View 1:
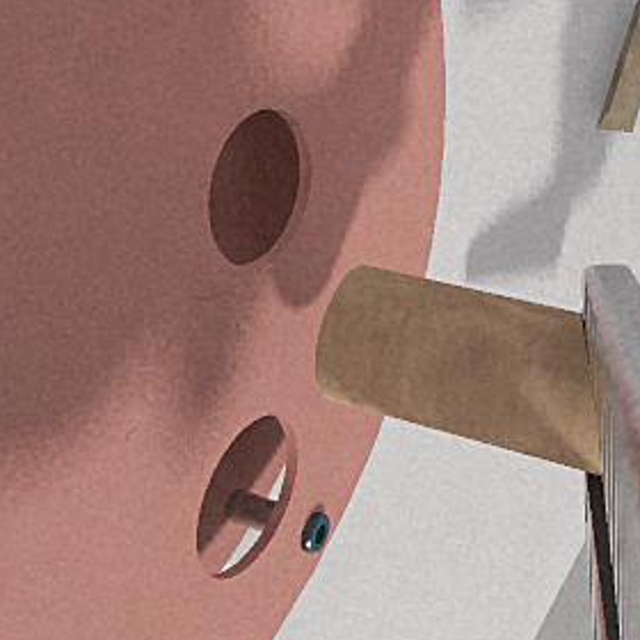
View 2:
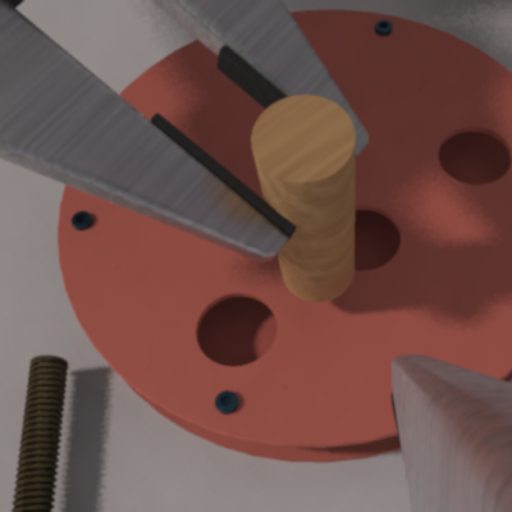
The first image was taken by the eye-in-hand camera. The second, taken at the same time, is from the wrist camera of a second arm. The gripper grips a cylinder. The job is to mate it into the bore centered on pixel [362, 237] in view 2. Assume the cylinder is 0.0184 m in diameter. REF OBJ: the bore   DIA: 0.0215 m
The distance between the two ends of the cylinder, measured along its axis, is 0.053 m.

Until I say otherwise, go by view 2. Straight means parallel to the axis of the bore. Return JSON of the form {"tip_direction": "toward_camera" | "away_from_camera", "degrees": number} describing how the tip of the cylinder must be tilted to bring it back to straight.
{"tip_direction": "toward_camera", "degrees": 5}
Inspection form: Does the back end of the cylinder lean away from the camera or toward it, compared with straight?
The back end leans 5° toward the camera.
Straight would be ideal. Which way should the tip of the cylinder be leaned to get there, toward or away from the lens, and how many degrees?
Toward the lens, 5°
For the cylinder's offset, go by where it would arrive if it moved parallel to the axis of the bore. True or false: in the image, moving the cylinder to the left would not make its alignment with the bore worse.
False
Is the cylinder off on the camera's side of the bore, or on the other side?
the camera's side
